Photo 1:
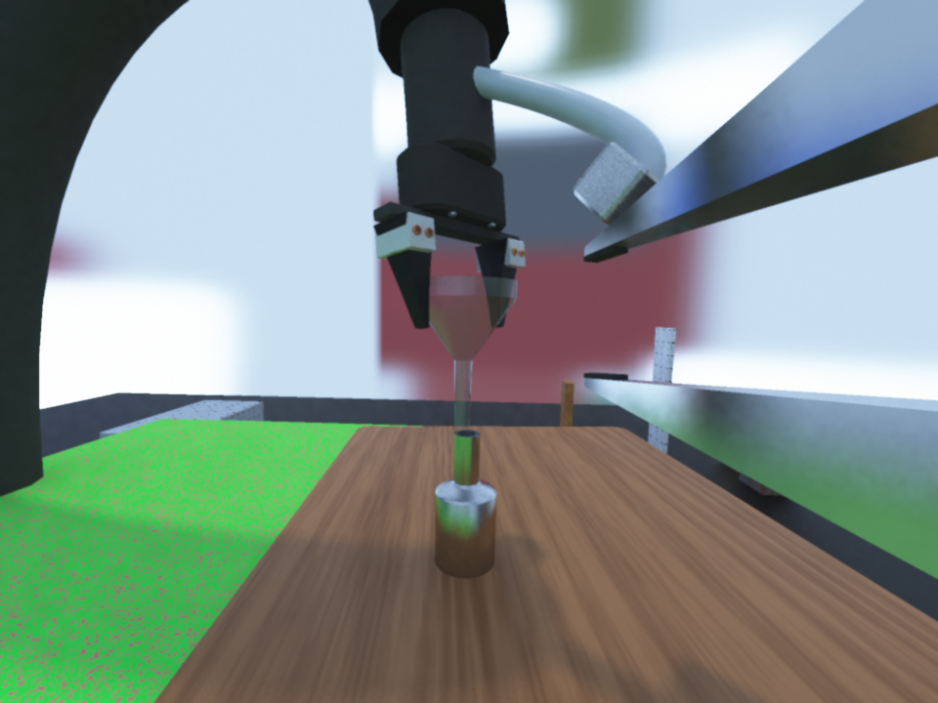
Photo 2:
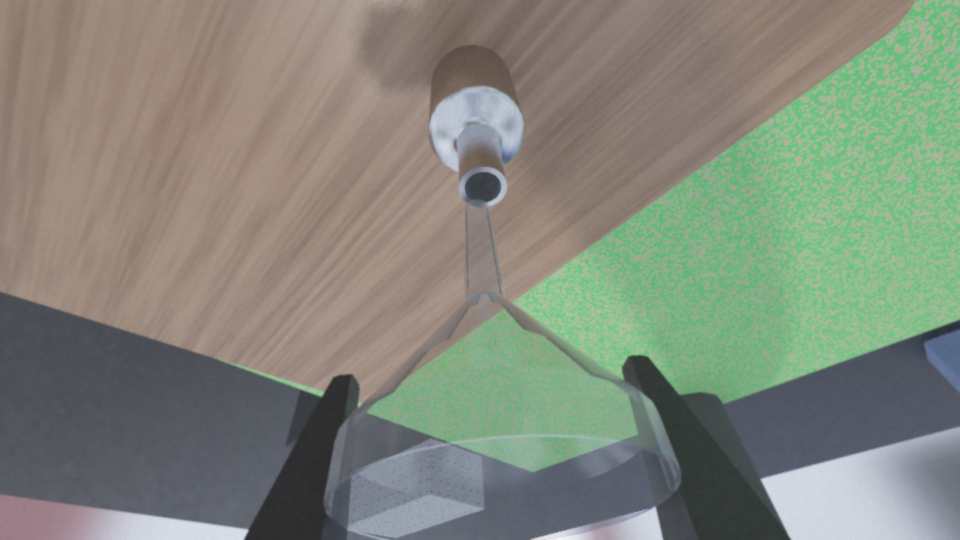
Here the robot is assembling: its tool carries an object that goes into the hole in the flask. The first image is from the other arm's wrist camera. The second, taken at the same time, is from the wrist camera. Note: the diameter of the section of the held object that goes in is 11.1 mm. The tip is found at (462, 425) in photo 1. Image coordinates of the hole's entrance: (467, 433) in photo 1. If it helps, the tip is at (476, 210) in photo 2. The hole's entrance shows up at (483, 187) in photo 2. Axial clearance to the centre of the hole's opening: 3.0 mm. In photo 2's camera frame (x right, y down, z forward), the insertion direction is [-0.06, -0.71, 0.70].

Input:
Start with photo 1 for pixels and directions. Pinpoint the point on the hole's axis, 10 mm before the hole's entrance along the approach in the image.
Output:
(467, 417)

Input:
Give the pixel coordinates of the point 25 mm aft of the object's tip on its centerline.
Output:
(462, 385)

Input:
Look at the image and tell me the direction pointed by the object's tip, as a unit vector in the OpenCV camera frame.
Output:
[-0.02, 0.99, 0.10]

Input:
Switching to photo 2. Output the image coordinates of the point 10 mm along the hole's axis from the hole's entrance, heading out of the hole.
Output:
(485, 206)

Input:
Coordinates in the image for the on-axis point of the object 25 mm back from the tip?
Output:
(481, 262)

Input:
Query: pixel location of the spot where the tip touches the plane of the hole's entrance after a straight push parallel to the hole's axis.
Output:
(476, 204)

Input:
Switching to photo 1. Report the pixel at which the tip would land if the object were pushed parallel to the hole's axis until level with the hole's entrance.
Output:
(461, 430)

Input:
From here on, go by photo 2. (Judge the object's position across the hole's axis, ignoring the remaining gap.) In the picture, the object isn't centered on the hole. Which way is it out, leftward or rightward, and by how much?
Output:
Leftward, 2.8 mm

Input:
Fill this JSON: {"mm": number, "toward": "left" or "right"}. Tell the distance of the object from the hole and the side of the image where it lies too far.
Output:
{"mm": 2.8, "toward": "left"}

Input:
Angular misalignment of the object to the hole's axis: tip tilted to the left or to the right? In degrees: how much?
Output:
0°

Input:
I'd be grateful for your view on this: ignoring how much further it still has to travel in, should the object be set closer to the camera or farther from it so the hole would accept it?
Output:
closer

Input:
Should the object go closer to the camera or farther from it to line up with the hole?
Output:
Closer

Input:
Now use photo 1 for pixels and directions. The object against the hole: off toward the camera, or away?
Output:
away

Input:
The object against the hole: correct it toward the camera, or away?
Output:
toward the camera
